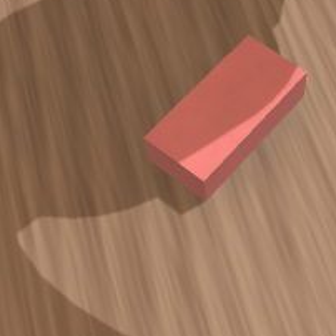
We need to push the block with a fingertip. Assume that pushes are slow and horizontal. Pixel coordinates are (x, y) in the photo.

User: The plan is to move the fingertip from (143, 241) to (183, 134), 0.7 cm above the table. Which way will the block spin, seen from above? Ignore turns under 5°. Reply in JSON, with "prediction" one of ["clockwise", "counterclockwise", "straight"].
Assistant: {"prediction": "clockwise"}
